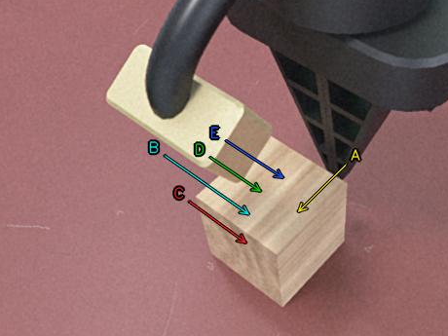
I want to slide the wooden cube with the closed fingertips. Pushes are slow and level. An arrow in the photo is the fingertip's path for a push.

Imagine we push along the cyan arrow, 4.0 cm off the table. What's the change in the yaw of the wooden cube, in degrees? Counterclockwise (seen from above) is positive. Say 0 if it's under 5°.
18
